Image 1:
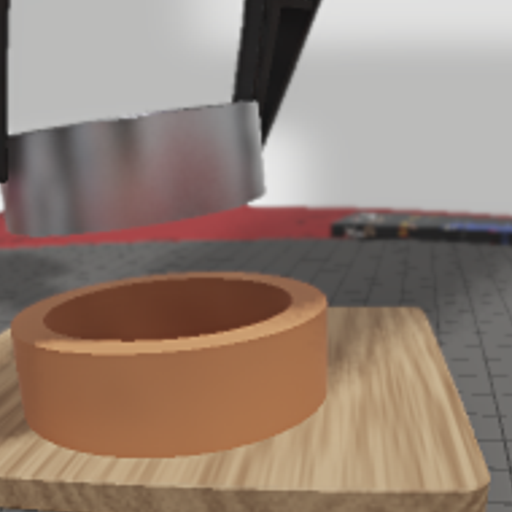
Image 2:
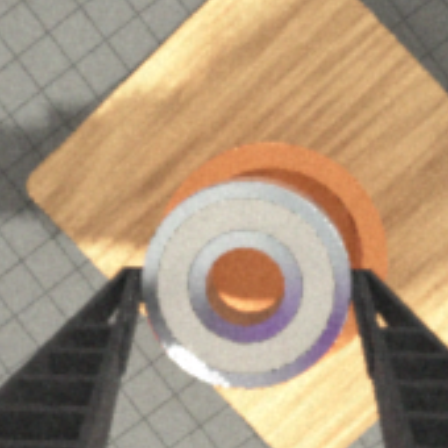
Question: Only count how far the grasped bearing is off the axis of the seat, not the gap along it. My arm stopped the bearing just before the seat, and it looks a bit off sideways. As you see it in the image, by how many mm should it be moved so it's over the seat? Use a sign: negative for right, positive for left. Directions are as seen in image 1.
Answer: -4 mm
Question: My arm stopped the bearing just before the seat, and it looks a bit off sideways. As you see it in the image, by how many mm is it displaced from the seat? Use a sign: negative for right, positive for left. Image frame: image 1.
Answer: +4 mm
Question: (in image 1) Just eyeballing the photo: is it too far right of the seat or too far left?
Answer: It's too far left.
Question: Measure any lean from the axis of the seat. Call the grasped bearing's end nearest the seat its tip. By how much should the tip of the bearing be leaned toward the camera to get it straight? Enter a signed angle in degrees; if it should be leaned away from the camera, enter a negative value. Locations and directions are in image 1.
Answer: 2.8°
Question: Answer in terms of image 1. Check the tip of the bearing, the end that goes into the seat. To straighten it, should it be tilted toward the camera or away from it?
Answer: Toward the camera
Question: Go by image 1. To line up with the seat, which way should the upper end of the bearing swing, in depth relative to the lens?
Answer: Away from the lens
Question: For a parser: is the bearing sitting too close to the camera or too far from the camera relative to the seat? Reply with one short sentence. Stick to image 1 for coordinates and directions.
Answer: It is too close to the camera.
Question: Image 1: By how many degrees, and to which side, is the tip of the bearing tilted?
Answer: 2.9° to the right
